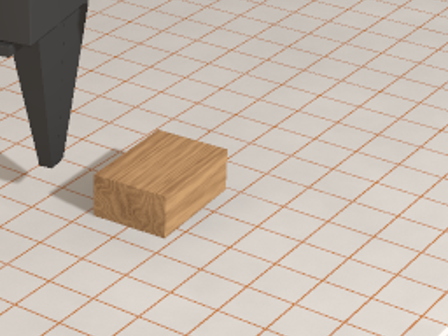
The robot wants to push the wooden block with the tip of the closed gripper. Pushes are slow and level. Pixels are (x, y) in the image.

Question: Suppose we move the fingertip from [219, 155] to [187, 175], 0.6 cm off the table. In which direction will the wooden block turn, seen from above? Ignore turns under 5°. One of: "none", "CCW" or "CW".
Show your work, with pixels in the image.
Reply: In the image, it goes mostly left.
The center of mass is at [161, 182]. Projected to the push's height, it's at [161, 193].
The push's line passes through the center of mass.
Pushing left, through the center of mass, slides it with almost no turn.
Answer: none
